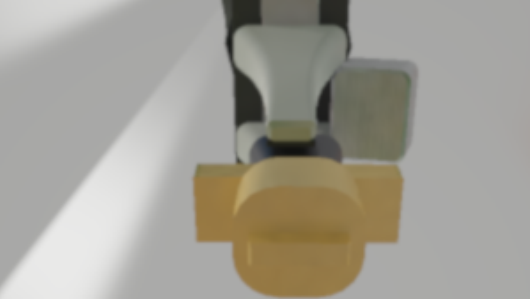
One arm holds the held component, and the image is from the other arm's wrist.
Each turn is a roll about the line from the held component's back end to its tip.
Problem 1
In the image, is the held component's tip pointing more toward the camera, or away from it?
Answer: Toward
